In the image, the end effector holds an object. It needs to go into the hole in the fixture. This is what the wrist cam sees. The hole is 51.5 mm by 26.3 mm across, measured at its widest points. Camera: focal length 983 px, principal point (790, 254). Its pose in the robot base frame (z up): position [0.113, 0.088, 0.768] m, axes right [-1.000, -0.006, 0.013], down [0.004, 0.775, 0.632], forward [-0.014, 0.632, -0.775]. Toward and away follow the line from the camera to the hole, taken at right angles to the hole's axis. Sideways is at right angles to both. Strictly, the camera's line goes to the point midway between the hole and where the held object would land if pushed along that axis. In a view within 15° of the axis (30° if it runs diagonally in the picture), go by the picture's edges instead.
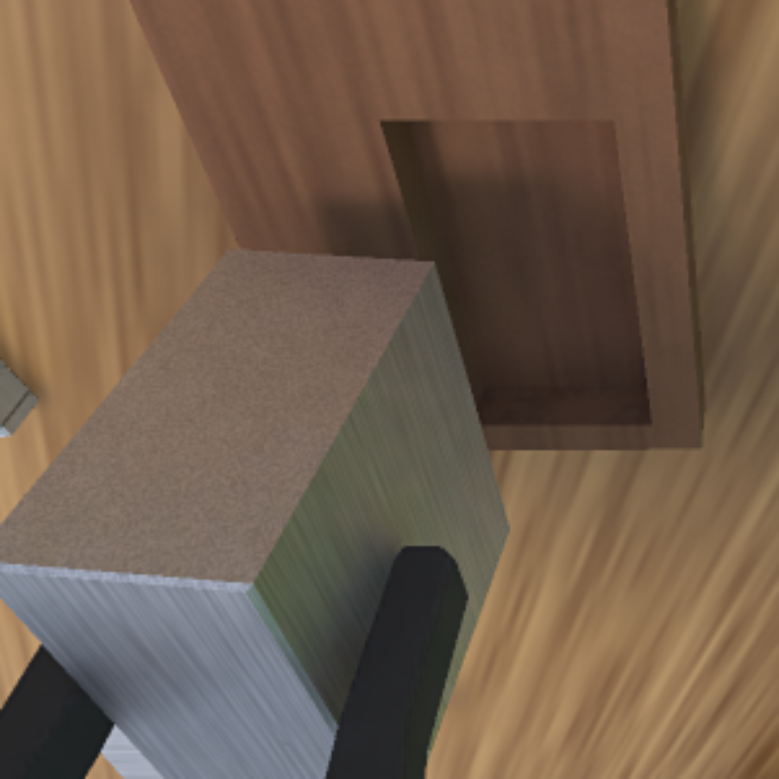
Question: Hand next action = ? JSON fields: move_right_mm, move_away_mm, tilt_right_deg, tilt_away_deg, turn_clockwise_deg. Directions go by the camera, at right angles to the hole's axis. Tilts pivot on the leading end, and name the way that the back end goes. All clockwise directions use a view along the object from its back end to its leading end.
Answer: {"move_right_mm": 12.2, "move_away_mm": -13.4, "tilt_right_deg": 5, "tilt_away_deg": -2, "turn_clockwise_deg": 0}
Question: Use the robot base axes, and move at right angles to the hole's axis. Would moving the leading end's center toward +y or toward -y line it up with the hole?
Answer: -y
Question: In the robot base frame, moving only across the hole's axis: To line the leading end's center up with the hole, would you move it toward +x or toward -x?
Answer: -x
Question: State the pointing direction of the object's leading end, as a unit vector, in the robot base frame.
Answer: [-0.09, 0.00, -1.00]
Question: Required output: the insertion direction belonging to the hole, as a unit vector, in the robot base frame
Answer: [0.00, 0.00, -1.00]
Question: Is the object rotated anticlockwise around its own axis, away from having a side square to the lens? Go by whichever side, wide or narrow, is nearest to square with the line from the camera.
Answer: Yes
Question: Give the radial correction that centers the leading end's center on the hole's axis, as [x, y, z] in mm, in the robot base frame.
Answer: [-16.7, -7.2, 0.0]
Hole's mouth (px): (533, 292)
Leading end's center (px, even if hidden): (388, 403)
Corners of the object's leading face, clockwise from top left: (237, 249), (432, 262), (507, 523), (353, 511)
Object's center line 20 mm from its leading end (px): (314, 541)
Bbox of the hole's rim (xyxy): [379, 120, 652, 426]
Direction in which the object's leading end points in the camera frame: [0.08, -0.63, 0.77]
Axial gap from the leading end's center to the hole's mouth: 12.3 mm
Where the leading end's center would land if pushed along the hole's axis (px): (416, 333)
